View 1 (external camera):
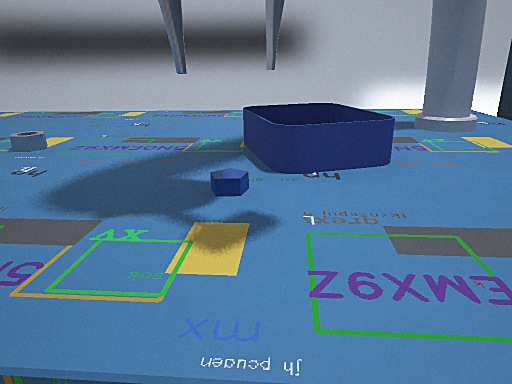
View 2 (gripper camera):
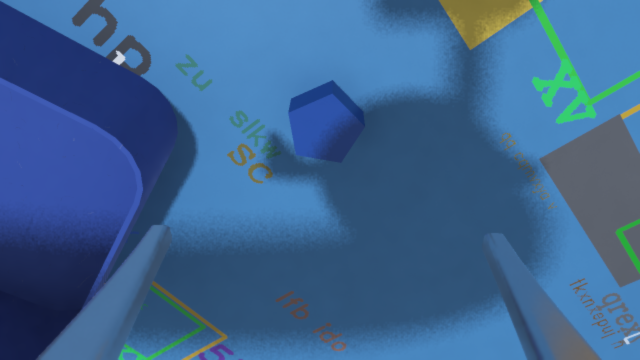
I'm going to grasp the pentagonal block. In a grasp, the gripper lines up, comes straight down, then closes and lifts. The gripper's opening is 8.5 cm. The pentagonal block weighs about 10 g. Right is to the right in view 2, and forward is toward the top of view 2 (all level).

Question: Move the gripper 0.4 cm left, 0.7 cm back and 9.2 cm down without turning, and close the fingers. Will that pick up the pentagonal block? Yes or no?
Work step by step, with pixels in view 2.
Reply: Open fingertips: [225, 114] and [415, 118]
Their height above the table: 0.6 cm
Way in: clear.
The fingers overlap it by 0.9 cm from their tips.
Width at the pads: 3.2 cm
Once gripped, the pads press on it about 5° from head-on.
Weight: about 10 g
Center of mass: [324, 123], 0.3 cm horizontally from the middle of where it's gripped
The pads can hold that.
Answer: Yes
